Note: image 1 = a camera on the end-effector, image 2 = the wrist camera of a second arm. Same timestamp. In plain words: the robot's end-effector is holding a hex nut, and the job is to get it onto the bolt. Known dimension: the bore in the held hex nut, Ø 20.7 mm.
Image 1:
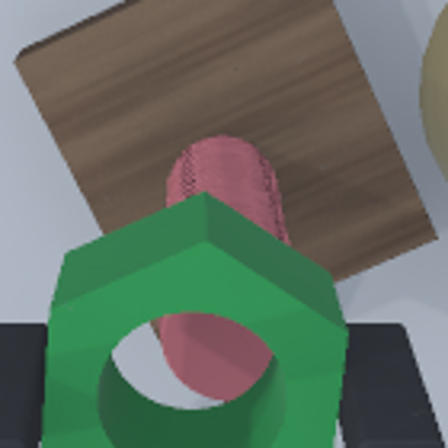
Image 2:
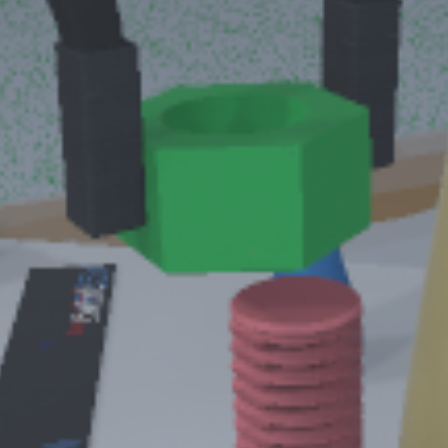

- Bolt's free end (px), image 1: x=233, y=337
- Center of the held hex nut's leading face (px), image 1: x=192, y=332
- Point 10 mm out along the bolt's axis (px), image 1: x=236, y=372
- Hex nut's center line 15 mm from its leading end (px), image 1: x=192, y=391
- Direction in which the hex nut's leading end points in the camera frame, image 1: [0.00, -0.27, 0.96]
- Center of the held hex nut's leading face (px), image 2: x=240, y=231
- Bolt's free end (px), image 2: x=295, y=299
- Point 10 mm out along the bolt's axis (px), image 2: x=293, y=233
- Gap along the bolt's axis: 10.0 mm
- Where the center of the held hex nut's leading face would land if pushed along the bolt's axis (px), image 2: x=243, y=297
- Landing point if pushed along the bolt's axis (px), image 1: x=192, y=299
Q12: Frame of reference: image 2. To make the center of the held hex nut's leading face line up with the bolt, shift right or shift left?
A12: Right
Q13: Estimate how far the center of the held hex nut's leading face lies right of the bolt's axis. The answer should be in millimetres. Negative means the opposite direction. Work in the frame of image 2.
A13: -7.5
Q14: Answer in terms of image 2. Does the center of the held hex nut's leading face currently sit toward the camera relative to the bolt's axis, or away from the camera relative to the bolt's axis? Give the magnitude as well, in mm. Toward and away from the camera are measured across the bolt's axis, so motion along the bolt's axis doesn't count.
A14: Away, 1.7 mm
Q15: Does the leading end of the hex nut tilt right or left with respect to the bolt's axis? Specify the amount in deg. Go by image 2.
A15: 0 deg
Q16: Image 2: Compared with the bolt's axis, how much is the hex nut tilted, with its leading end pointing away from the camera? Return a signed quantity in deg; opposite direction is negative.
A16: 0
